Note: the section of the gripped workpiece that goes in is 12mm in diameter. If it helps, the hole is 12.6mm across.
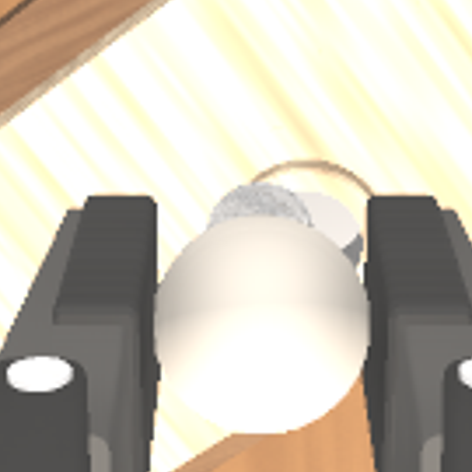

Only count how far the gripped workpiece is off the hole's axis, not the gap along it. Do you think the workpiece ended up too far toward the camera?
Yes

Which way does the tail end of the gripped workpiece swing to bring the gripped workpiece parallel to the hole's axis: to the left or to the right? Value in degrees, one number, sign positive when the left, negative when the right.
+5.3
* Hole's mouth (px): (306, 243)
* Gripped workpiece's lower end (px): (259, 230)
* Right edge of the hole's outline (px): (362, 255)
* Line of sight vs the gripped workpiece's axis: 20.7°
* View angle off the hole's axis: 21.7°
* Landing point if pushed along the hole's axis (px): (261, 225)
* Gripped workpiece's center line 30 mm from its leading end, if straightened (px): (230, 346)
